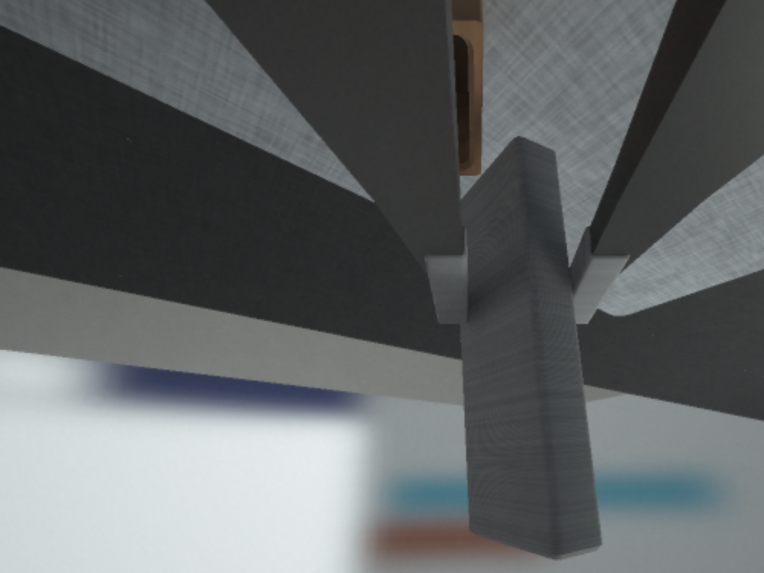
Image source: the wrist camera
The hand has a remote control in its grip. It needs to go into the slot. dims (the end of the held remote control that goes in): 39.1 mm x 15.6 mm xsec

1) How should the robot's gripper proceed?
Tilt the remote control's rear end 2° left and 5° to the near side, pivoting on its tip. Roll it 30° counterclockwise, as seen from its rear end. Move the remote control 19 mm left and 17 mm to the near side. Then push it straight in.
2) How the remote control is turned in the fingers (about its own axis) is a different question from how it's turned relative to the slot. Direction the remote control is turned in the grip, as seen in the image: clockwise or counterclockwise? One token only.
clockwise
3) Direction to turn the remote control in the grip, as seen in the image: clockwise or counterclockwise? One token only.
counterclockwise
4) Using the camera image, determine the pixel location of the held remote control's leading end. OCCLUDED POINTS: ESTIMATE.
[500, 179]
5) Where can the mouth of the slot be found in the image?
[438, 114]
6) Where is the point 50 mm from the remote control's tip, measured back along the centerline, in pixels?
[511, 324]
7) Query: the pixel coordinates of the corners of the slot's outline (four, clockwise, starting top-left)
[393, 39], [467, 38], [470, 167], [417, 167]
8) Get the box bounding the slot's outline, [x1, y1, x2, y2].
[393, 38, 470, 167]
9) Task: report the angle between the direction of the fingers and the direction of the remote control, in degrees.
97°
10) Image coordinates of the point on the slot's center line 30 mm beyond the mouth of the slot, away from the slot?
[436, 197]
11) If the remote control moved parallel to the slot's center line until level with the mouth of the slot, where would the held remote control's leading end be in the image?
[499, 157]
